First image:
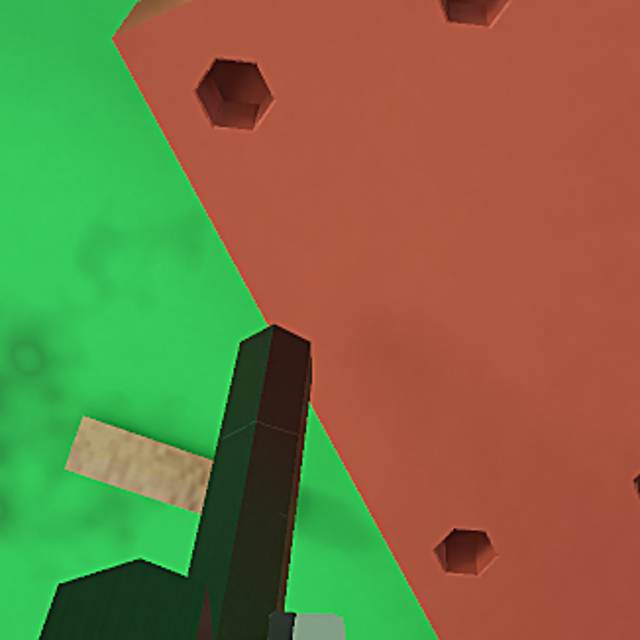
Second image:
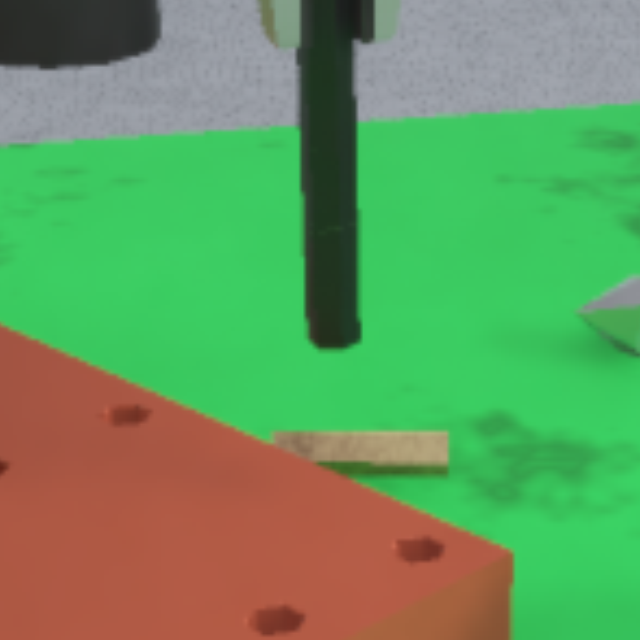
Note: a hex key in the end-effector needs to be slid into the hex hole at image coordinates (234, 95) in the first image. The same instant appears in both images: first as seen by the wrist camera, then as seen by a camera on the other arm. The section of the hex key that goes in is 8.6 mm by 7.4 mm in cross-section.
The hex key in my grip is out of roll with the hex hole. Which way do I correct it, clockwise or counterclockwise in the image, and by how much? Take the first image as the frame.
Counterclockwise, by 23°.

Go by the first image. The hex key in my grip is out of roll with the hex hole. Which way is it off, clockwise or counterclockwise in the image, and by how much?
Clockwise, by 23°.

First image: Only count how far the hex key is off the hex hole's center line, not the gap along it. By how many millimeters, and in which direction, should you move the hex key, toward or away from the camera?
16.8 mm toward the camera

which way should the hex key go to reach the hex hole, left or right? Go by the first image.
left

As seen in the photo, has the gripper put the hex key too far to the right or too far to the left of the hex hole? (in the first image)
It has put it too far to the right.
